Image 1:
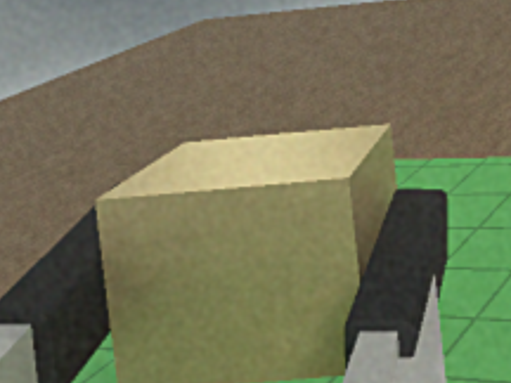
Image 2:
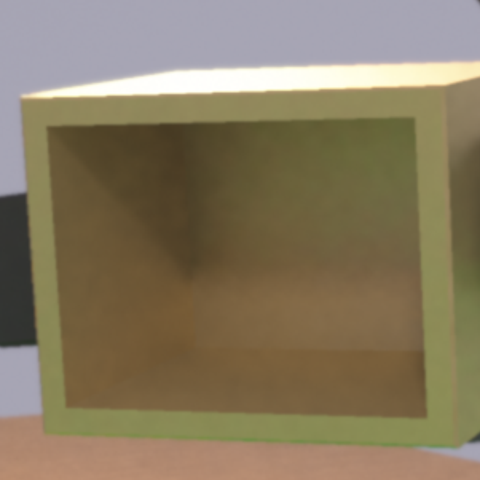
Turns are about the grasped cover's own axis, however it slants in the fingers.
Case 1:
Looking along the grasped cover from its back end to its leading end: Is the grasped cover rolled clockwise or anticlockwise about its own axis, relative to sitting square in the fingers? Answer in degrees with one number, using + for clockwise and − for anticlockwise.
-6.3
